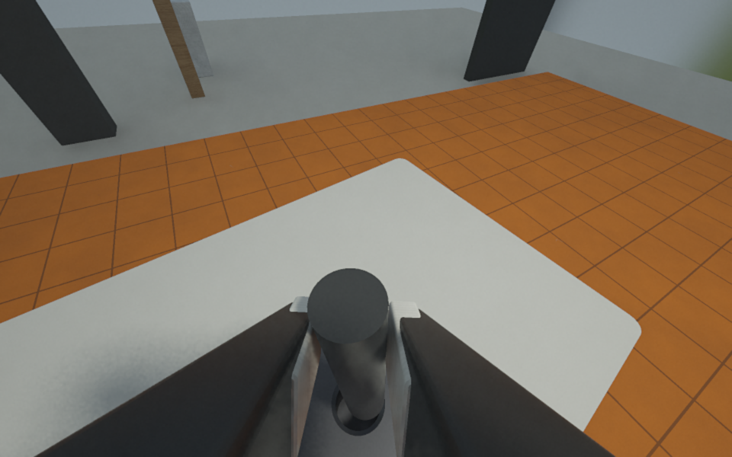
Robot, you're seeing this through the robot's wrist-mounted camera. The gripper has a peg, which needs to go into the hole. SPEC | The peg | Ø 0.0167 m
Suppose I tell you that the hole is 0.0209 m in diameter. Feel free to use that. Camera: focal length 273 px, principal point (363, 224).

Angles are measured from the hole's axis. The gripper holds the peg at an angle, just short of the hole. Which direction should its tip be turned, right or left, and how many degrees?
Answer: Left, 5 degrees

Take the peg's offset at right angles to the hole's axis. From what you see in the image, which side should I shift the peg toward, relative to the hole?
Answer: The left

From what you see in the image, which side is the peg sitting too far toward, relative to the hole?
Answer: The right
